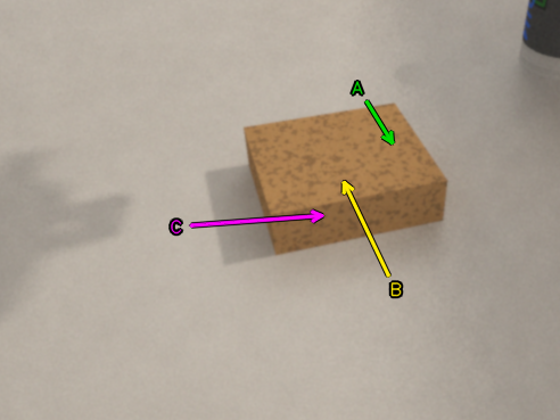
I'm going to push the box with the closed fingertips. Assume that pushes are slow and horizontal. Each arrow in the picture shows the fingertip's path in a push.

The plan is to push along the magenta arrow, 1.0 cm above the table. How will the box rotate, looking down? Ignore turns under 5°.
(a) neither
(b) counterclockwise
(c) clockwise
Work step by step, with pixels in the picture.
The push goes from (191, 225) to (321, 215).
In the picture, it goes mostly right.
The center of mass is at (340, 172).
The push's line passes below the center of mass.
Pushing right, below the center of mass, turns it counterclockwise.
Answer: b
